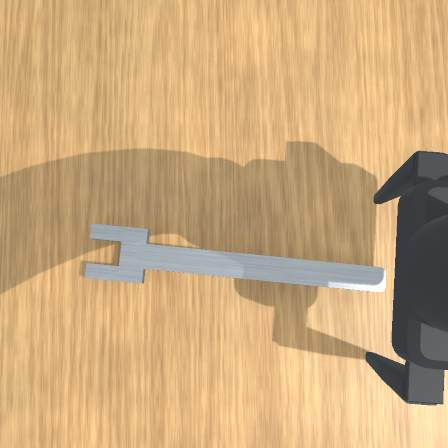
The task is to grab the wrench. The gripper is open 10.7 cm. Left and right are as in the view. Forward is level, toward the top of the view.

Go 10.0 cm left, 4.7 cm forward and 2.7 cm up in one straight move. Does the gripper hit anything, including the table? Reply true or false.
false
